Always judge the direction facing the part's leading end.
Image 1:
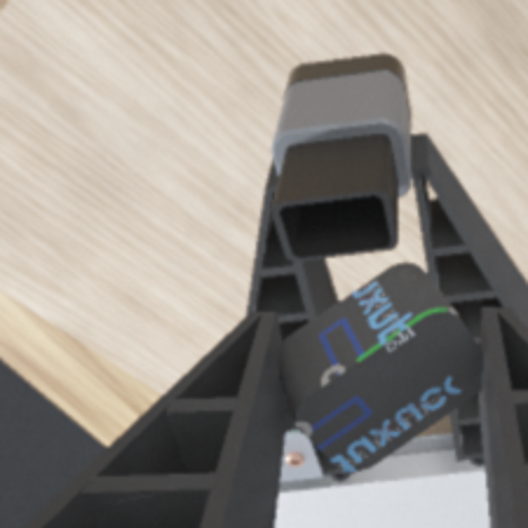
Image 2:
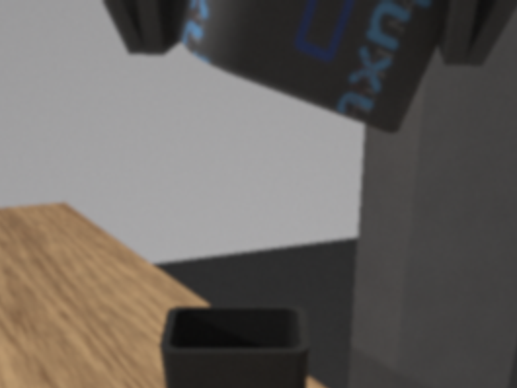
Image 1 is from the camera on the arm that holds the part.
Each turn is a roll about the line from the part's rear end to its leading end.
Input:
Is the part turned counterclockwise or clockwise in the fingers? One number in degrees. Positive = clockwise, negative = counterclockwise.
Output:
28
